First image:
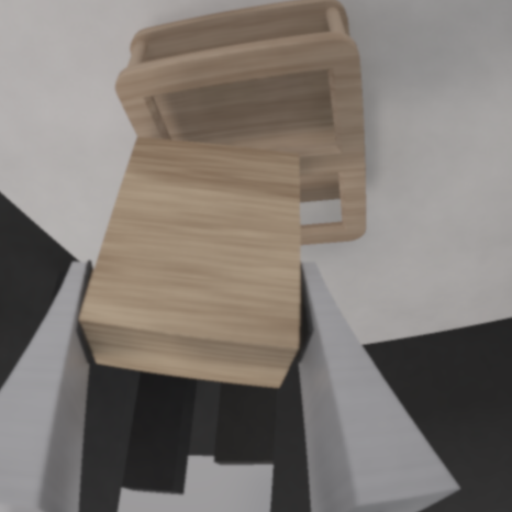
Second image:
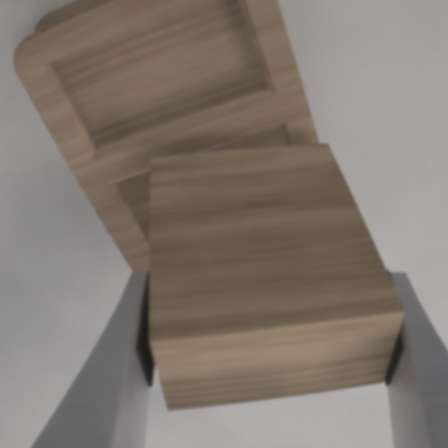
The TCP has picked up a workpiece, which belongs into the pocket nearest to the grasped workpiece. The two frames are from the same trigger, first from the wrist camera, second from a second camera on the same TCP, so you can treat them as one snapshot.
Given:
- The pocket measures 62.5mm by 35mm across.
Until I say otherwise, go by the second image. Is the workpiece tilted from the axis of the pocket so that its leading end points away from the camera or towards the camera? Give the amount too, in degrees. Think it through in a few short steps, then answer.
If it were straight, the workpiece would be seen about 34° from end-on
It's seen about 36° from end-on
Its back end leans 36 - 34 = 2° away from the camera, so its leading end points towards the camera
Final answer: Towards, 2°
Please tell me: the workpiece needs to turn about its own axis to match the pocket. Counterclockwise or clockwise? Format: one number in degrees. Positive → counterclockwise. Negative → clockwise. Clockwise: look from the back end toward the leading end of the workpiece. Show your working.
Across its leading end, its midline runs from (156, 194) to (325, 179)
Matched to the pocket, that would run from (162, 213) to (323, 159)
So it's rolled about 17° clockwise
Final answer: 17
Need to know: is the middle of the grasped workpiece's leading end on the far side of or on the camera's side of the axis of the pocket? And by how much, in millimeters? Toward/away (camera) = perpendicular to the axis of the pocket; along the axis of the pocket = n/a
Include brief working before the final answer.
The second image: leading end at (241, 186), pocket at (211, 196)
The first image: leading end at (215, 173), pocket at (247, 124)
Let g be the gap along the axis, d the offset away from the second image's camera, and s the offset to the right in the second image
s ≈ 10.6 mm
In the second image it looks -2.6 mm out along the axis: 0.57 g + 0.82 d - 0.04 s = -2.6
In the first image it looks 18.4 mm out along the axis: 0.65 g - 0.76 d = 18.4
Solving: g = 13.9 mm, d = -12.3 mm
Final answer: Camera's side, 12.3 mm
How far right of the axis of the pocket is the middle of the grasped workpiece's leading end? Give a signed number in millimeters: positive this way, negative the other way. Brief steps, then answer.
Leading end at (241, 186), pocket at (211, 196)
Gap along the axis ≈ 14.0 mm
Pushed straight in, it lands at (238, 164)
Its miss has a component of 29.8 px right
Scale that way ≈ 2.82 px/mm
Offset = 29.8 / 2.82 = 10.6 mm
Final answer: 10.6
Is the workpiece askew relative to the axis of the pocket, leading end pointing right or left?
Left
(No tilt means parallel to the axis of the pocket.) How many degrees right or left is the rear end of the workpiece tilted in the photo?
2° right.
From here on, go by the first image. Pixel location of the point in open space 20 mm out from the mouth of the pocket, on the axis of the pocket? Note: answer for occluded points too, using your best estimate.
(245, 163)
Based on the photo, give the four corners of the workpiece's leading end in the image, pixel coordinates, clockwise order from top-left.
(136, 136), (299, 153), (286, 208), (142, 192)
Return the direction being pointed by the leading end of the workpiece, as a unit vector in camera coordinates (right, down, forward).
[0.15, -0.78, 0.60]
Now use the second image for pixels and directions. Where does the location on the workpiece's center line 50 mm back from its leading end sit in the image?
(265, 298)
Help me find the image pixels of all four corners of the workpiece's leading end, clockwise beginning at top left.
(150, 157), (328, 142), (322, 212), (161, 228)
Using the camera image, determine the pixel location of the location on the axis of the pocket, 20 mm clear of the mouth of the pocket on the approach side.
(214, 230)
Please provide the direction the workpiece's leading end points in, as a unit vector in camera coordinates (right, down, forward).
[-0.15, -0.66, 0.74]
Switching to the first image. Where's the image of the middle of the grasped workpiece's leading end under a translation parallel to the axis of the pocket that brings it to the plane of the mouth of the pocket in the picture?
(218, 147)
